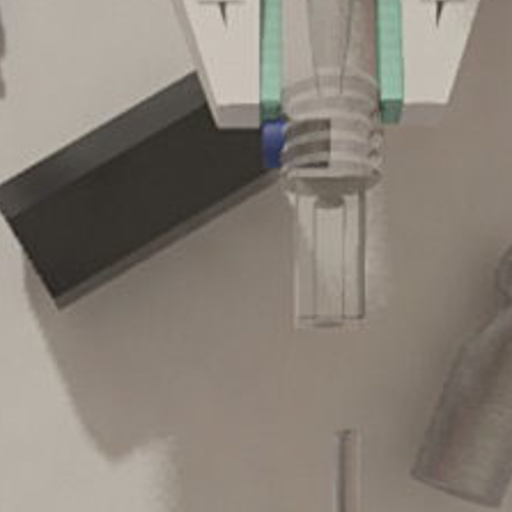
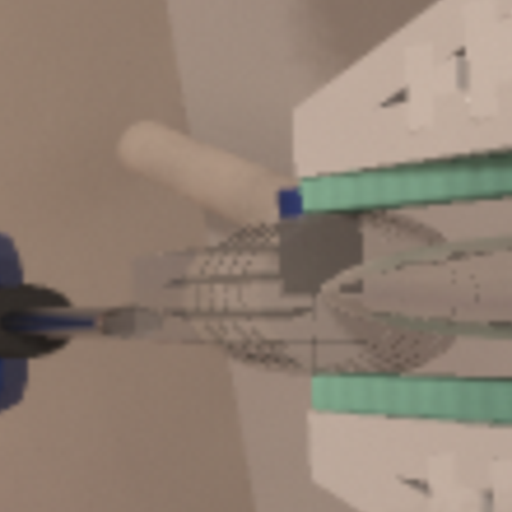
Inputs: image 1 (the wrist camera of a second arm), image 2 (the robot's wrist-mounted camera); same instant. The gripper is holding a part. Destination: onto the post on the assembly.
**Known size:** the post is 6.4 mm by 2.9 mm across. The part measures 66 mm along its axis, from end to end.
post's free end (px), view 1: [346, 430]
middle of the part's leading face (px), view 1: [328, 324]
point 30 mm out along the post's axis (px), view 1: [347, 150]
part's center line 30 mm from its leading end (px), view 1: [329, 40]
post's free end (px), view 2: [132, 322]
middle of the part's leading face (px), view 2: [196, 298]
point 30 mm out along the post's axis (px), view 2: [321, 323]
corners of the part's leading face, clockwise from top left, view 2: [130, 254], [259, 253], [262, 341], [133, 342]
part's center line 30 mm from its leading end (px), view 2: [415, 290]
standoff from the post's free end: 11 mm
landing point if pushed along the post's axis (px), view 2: [135, 299]
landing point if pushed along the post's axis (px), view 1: [328, 430]
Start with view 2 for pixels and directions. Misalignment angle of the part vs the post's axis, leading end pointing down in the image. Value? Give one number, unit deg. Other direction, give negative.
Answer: 0
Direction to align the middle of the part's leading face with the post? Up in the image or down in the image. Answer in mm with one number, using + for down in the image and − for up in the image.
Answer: 2
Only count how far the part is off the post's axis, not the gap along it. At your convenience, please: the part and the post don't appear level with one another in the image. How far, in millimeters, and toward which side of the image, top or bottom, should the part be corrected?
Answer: Toward the bottom, 2 mm
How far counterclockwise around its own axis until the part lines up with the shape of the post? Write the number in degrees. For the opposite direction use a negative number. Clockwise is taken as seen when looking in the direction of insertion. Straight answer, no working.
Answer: 2
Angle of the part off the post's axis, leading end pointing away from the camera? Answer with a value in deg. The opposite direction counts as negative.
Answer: 2
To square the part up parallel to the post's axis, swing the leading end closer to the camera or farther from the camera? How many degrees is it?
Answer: closer, 2°
